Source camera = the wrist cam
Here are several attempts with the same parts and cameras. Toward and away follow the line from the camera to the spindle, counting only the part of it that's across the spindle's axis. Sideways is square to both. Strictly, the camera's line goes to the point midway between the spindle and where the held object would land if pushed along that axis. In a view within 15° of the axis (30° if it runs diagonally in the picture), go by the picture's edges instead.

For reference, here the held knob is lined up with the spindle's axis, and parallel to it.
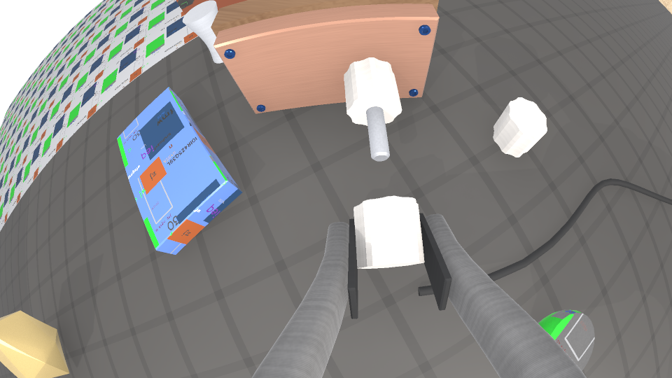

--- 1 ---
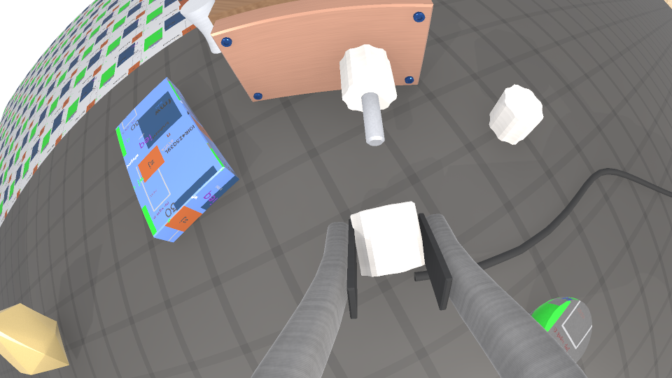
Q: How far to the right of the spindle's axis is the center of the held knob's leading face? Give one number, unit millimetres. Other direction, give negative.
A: 0.0
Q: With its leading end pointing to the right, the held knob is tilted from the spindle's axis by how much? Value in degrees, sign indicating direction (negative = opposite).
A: -6
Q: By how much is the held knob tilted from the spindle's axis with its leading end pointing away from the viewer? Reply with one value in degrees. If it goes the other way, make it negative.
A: -9
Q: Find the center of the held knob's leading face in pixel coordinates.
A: (382, 208)
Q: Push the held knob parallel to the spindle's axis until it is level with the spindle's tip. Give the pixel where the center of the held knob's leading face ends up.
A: (375, 142)

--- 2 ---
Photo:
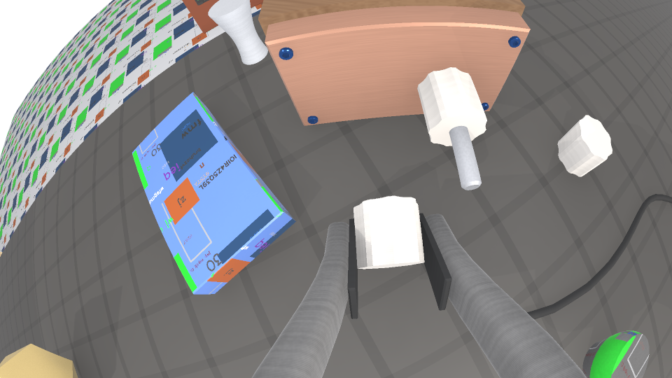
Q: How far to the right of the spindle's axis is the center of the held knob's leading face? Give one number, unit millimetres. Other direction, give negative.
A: -29.9
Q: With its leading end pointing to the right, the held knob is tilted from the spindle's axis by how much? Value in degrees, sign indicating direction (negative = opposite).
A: 0
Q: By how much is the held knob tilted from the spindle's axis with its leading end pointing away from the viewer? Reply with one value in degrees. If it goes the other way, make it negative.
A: 0
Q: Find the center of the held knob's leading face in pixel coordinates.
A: (385, 205)
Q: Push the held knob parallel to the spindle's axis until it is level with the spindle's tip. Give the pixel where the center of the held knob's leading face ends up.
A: (385, 203)

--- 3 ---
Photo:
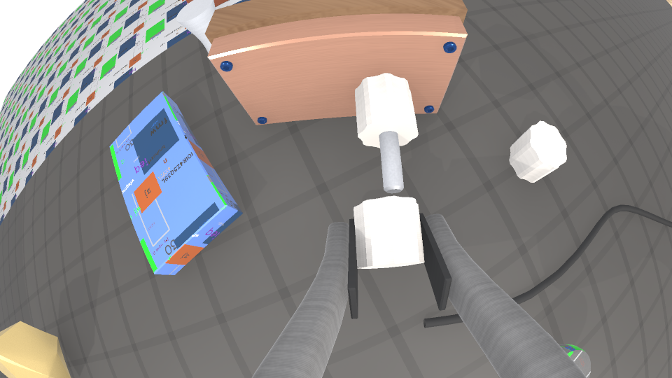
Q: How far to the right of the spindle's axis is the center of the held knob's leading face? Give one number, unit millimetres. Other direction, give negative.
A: -3.1
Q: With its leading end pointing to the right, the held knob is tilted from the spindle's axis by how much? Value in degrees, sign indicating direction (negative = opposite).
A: -2
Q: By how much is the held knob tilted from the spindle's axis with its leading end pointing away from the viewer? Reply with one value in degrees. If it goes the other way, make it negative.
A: 3
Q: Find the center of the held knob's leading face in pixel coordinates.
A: (386, 205)
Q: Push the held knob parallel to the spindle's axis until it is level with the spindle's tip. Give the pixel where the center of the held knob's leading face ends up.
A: (385, 194)
